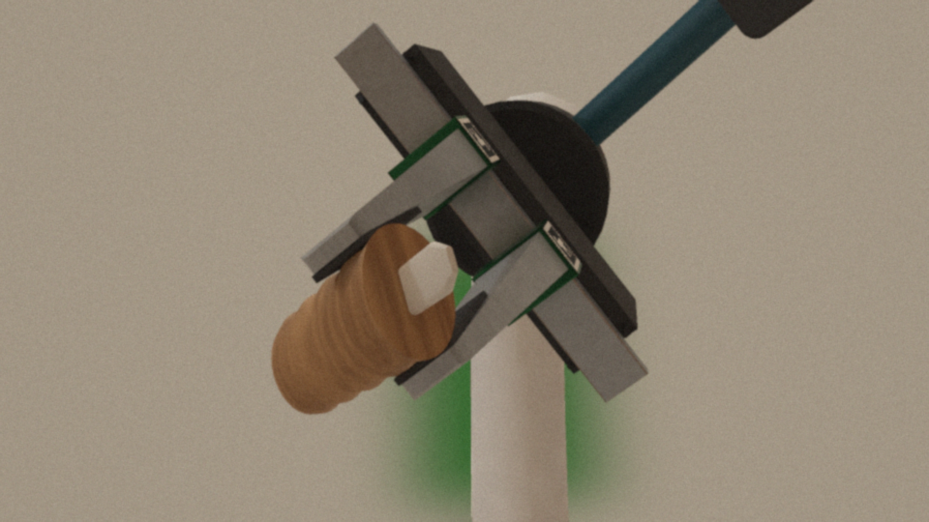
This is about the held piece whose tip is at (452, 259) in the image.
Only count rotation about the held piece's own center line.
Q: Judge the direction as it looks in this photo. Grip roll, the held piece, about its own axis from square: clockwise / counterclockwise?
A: clockwise
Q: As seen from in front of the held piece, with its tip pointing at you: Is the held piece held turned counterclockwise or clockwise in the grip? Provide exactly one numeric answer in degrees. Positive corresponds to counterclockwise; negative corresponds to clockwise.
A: -25
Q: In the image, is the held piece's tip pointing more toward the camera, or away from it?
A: toward
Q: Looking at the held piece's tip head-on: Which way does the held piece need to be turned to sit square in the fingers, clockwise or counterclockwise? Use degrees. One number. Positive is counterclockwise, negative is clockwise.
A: 25
